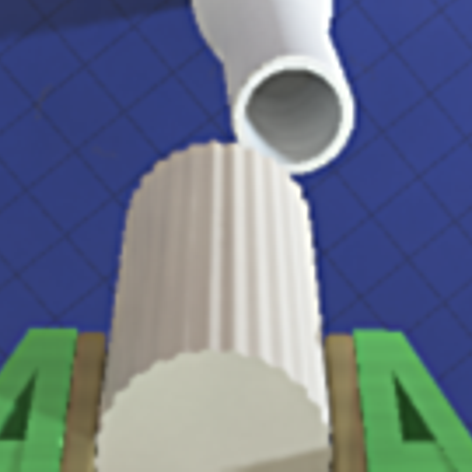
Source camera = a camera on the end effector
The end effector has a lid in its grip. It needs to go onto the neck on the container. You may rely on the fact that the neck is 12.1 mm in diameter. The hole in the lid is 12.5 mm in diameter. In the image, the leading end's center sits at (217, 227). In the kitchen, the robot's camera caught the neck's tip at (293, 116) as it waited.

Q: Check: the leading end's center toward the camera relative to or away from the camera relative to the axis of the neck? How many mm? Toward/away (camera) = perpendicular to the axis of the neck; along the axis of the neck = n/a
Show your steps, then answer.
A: Leading end at (217, 227), neck at (293, 116)
Gap along the axis ≈ 8.3 mm
Pushed straight on, it lands at (212, 179)
Its miss has a component of 45.0 px away from the camera
Scale that way ≈ 9.73 px/mm
Offset = 45.0 / 9.73 = 4.6 mm
Final answer: Away, 4.6 mm
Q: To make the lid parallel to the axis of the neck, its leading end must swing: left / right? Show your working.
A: Leading end at (217, 227)
20 mm back along its center line: (214, 397)
If it were straight, that would be at (234, 380)
The difference has a component of 22.3 px left
At about 13.49 px/mm, that's 22.3 / 13.49 = 1.7 mm
Its back end leans asin(1.7 / 20) = 5° that way, so its leading end points right
Final answer: Left
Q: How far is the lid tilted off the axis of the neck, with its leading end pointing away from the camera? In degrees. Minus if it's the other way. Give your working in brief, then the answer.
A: If it were straight, the lid would be seen about 31° from end-on
It's seen about 34° from end-on
Its back end leans 34 - 31 = 3° away from the camera, so its leading end points toward the camera
Final answer: -3
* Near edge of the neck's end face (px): (282, 58)
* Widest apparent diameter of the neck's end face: 122 px
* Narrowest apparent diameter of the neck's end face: 116 px
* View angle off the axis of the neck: 27°
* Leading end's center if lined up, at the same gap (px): (304, 159)
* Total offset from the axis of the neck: 10.1 mm
